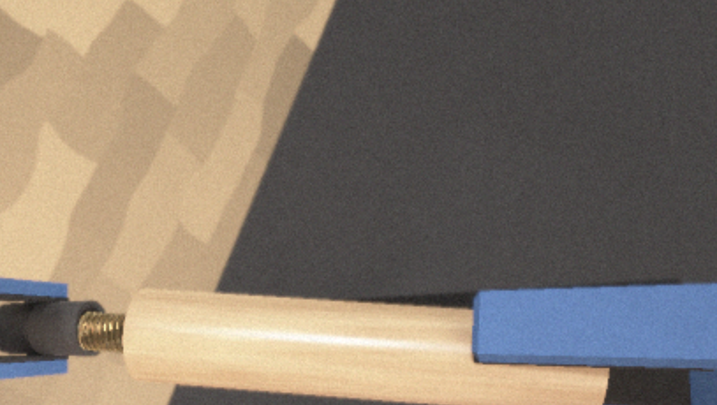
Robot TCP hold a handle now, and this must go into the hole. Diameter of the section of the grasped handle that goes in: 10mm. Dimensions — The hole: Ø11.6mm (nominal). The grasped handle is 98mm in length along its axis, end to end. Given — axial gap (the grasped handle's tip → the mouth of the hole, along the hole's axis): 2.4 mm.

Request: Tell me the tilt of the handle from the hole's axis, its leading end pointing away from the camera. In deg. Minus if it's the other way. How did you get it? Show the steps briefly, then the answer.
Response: Leading end at [86, 331]
50 mm back along its center line: [293, 345]
If it were straight, that would be at [284, 332]
The difference has a component of 11.8 px farther from the camera
At about 1.68 px/mm, that's 11.8 / 1.68 = 7.0 mm
Its tail end leans asin(7.0 / 50) = 8° that way, so its leading end points closer to the camera
=> -8
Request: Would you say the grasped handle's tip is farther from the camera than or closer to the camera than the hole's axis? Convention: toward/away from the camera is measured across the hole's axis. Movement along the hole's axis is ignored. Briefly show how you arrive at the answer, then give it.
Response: Leading end at [86, 331], hole at [92, 328]
Gap along the axis ≈ 2.4 mm
Pushed straight in, it lands at [79, 331]
Its miss has a component of 13.3 px closer to the camera
Scale that way ≈ 2.37 px/mm
Offset = 13.3 / 2.37 = 5.6 mm
=> closer
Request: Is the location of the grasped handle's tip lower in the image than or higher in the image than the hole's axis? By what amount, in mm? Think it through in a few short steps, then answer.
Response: Leading end at [86, 331], hole at [92, 328]
Gap along the axis ≈ 2.4 mm
Pushed straight in, it lands at [79, 331]
Its miss has a component of 2.4 px down in the image
Scale that way ≈ 3.85 px/mm
Offset = 2.4 / 3.85 = 0.6 mm
=> 0.6 mm lower
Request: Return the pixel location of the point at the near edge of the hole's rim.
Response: [78, 328]
